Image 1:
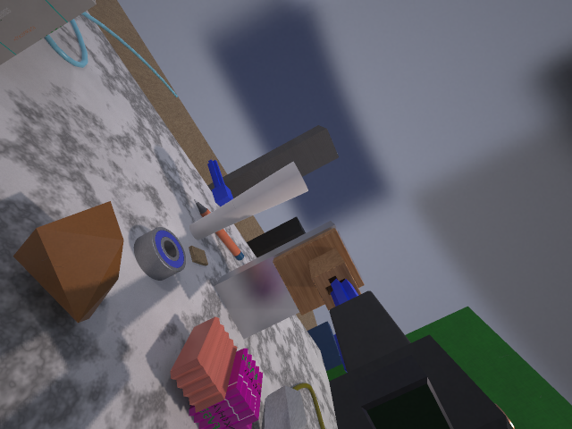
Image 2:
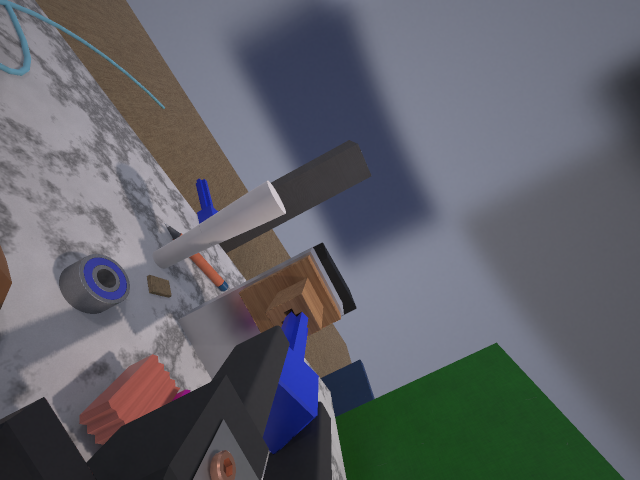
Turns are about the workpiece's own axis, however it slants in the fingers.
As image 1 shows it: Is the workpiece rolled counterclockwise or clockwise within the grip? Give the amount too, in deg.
17.0 degrees counterclockwise
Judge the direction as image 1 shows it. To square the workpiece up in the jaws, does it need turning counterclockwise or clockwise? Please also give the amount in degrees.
17.0 degrees clockwise
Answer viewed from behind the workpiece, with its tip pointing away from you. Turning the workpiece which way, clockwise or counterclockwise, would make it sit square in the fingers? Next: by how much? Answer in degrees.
17.0 degrees clockwise
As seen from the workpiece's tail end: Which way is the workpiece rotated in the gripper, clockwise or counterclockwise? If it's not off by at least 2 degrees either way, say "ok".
counterclockwise
